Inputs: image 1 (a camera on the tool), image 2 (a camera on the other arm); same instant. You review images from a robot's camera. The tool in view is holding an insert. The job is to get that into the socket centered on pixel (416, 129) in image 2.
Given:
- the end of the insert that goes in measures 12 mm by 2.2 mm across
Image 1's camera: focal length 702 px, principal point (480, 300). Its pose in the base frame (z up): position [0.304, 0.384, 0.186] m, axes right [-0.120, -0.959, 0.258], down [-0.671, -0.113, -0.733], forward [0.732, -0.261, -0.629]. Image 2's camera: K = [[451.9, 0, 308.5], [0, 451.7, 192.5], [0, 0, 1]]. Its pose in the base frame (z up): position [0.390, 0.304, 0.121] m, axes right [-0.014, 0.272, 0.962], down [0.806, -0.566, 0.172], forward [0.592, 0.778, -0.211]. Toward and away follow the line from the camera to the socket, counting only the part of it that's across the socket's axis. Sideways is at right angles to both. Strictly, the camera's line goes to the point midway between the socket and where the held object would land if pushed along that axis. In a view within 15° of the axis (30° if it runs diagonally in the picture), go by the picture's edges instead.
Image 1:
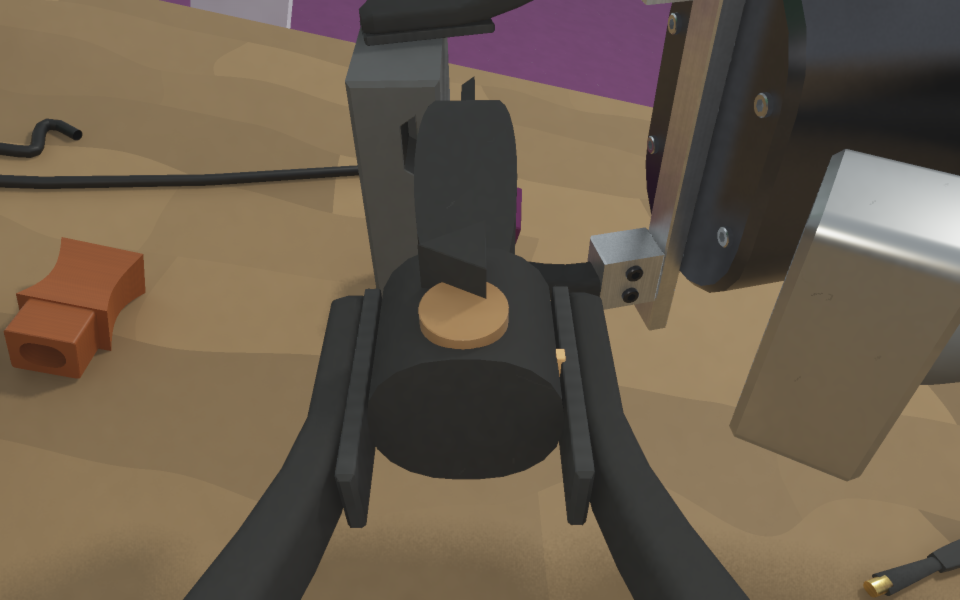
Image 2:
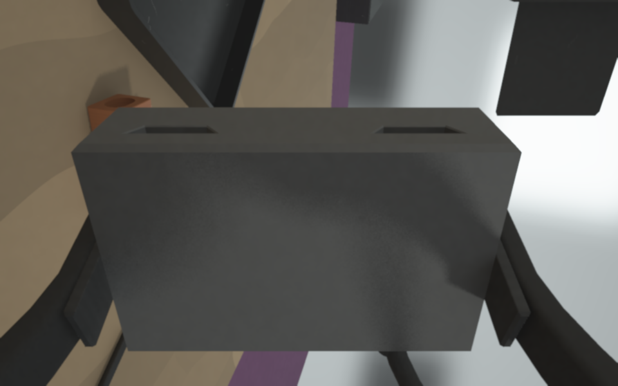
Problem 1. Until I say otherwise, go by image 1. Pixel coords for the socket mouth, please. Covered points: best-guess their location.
(410, 148)
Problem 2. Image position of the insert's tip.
(468, 108)
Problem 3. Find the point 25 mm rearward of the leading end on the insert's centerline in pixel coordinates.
(467, 193)
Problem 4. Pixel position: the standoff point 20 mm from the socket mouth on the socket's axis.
(402, 212)
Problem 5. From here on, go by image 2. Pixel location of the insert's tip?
(542, 112)
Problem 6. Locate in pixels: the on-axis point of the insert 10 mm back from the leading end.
(566, 23)
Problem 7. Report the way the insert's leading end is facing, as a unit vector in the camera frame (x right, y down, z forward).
[0.00, 0.87, 0.50]
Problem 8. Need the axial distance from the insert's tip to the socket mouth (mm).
6.6
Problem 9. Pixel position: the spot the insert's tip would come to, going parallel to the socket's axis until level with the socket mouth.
(528, 163)
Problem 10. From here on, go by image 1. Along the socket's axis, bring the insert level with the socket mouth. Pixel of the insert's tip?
(468, 89)
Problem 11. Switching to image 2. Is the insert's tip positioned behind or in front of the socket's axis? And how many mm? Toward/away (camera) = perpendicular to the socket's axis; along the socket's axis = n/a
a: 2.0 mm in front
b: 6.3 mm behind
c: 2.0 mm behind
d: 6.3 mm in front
d
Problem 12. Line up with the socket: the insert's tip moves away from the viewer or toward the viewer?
Away
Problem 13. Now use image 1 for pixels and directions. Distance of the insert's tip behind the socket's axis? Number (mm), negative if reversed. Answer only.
-12.9
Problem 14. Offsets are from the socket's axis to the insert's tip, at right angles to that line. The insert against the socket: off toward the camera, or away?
toward the camera
